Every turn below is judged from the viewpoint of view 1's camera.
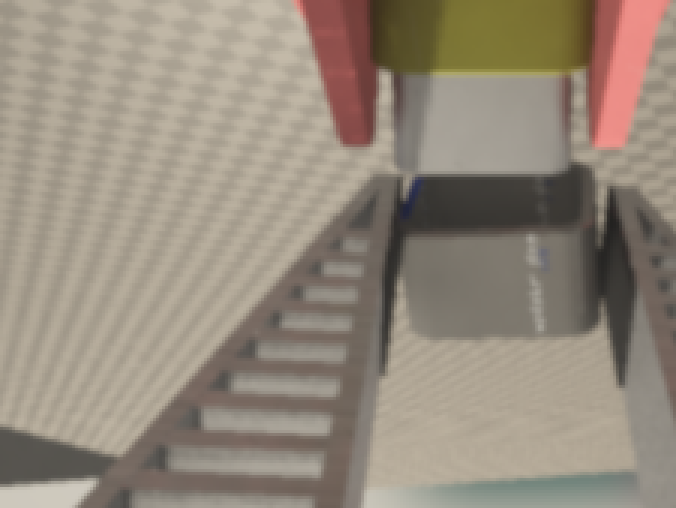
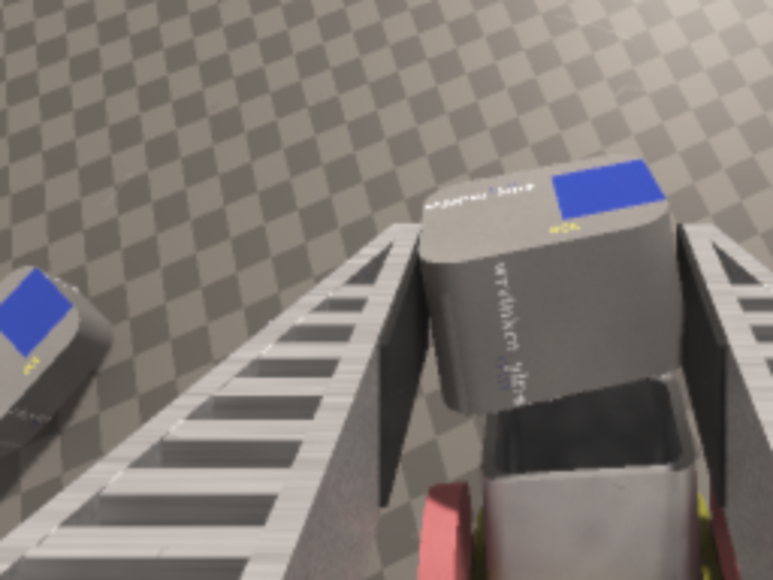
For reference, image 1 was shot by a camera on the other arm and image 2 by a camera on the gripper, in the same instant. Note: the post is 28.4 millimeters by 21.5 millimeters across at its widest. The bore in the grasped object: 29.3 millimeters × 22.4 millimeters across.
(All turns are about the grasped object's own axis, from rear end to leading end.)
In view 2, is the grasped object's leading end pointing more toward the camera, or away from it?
Away
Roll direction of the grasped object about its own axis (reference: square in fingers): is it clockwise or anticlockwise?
Clockwise
